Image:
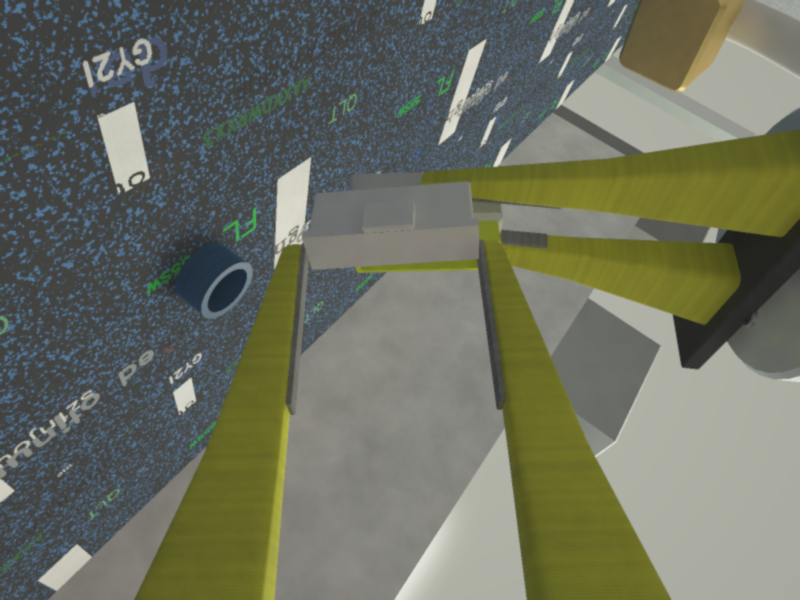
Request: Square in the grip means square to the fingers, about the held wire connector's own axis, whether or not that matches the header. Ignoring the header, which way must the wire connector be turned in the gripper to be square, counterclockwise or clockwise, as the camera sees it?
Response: It must be turned clockwise in the gripper.

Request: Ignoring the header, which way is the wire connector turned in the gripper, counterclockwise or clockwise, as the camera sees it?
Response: It's turned counterclockwise in the gripper.

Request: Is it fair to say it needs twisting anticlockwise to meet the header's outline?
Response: No

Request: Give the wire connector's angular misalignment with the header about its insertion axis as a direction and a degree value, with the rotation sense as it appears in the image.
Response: anticlockwise 6 deg

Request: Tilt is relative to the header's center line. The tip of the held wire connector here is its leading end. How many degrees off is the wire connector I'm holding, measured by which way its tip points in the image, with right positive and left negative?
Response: 2°

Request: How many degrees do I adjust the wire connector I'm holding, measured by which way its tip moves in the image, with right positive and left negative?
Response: -2°

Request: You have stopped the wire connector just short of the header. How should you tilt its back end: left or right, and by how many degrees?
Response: Right, 2°

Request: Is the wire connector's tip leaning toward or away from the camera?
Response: It's leaning away from the camera.

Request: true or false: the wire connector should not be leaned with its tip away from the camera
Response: true

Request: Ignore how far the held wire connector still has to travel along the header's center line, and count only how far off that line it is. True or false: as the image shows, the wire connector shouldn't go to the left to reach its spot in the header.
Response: True

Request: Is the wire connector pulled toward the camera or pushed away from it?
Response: pulled

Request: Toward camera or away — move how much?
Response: 21.9 mm away from the camera.

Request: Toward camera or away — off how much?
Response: 21.9 mm toward the camera.
